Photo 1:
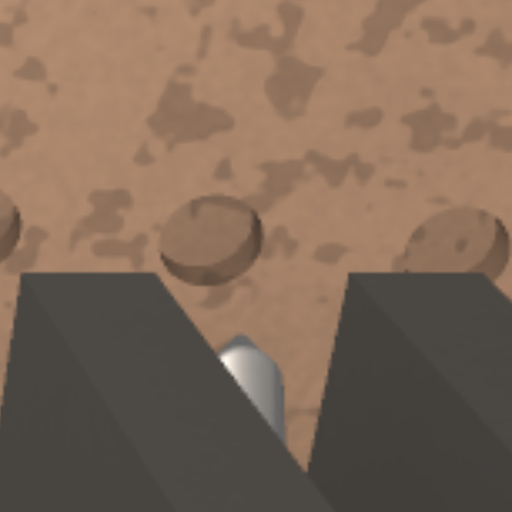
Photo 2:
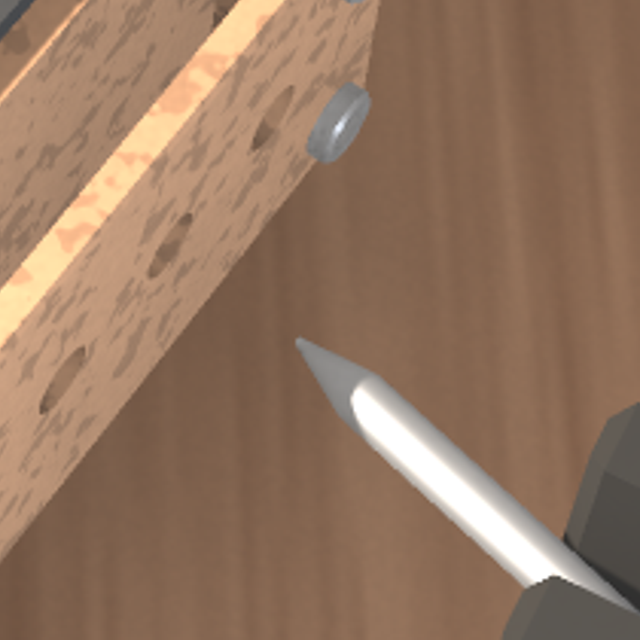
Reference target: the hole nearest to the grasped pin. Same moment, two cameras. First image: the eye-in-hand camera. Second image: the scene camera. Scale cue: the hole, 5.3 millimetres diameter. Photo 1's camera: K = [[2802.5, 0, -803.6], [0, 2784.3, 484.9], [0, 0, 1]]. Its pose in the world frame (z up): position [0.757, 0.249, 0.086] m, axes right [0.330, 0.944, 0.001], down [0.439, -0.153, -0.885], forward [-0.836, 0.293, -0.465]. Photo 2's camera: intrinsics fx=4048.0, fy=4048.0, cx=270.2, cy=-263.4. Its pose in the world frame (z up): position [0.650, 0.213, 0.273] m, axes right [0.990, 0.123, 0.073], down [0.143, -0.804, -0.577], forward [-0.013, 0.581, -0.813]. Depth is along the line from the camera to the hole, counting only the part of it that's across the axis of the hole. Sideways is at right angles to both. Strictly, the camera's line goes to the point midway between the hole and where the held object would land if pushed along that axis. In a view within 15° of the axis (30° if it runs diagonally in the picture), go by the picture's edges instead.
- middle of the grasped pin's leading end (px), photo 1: (240, 338)
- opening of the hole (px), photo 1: (211, 241)
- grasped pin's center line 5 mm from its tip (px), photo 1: (240, 378)
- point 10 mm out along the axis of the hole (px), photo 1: (247, 317)
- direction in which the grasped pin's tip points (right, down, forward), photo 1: [0.31, -0.43, 0.85]
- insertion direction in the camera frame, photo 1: [0.14, -0.46, 0.88]
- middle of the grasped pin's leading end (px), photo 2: (297, 340)
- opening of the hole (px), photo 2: (170, 246)
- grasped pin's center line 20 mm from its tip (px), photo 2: (515, 538)
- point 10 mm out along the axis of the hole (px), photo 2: (291, 324)
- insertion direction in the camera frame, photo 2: [-0.83, -0.49, 0.28]
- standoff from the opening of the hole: 10.8 mm
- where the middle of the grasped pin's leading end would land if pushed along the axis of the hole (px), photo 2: (166, 255)
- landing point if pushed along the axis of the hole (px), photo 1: (201, 254)
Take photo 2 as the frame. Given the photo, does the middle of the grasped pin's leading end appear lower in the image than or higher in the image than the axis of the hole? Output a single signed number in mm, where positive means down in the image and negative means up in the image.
0.7
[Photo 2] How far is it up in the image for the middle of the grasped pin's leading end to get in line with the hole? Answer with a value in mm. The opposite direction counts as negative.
0.7
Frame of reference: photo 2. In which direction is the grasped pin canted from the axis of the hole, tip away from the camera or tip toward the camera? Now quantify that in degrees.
away, 5°
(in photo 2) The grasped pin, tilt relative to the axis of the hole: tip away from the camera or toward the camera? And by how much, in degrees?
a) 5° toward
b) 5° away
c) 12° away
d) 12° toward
b
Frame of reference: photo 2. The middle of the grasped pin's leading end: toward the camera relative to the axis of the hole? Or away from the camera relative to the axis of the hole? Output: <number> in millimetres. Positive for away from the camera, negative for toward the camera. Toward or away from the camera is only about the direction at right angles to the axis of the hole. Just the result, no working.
0.6
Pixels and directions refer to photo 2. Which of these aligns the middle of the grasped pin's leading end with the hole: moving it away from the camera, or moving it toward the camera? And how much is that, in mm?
toward, 0.6 mm
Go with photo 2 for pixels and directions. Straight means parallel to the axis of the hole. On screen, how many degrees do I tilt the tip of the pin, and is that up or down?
9°, down
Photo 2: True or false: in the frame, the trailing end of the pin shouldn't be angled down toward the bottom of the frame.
True
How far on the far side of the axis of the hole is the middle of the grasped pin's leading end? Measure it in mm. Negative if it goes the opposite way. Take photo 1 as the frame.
0.5
